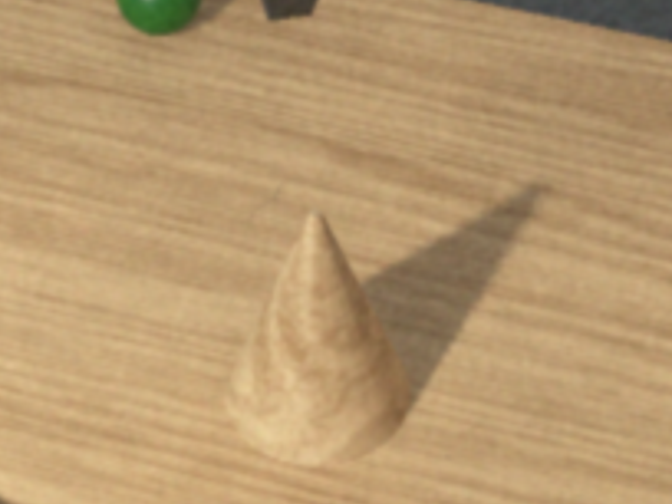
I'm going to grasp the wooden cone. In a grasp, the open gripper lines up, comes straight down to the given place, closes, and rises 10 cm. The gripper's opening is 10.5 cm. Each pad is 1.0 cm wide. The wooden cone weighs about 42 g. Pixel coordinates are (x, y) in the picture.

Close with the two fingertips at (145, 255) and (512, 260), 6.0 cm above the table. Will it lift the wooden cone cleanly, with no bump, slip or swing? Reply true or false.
true
